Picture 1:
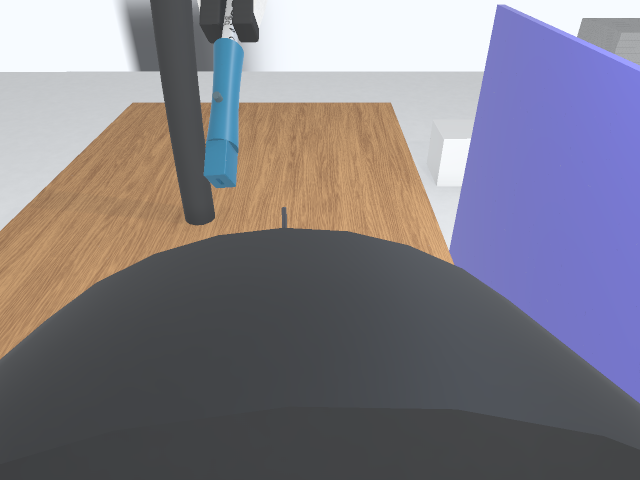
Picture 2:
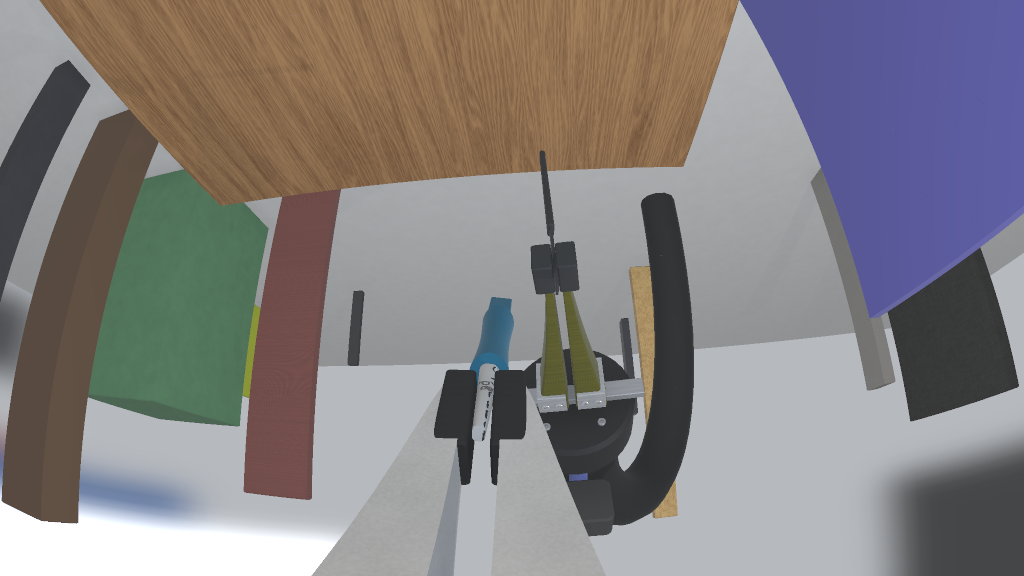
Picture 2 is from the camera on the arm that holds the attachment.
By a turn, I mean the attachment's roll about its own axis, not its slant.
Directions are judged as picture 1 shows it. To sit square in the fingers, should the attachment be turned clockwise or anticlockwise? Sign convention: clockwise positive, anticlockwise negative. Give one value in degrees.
6

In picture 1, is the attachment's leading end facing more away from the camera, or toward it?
Toward

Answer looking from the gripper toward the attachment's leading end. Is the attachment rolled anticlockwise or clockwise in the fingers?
Clockwise
